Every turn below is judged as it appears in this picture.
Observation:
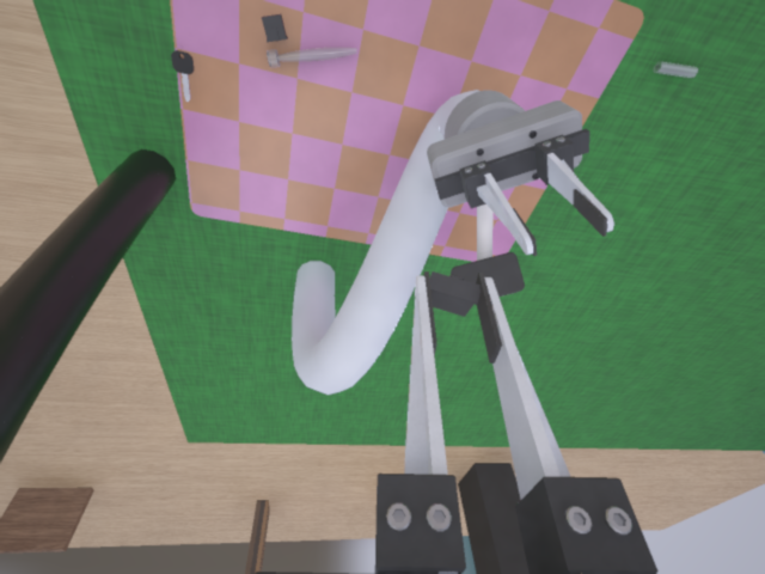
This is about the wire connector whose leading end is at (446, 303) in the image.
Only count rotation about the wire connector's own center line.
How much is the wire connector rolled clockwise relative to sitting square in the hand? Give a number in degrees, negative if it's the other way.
17
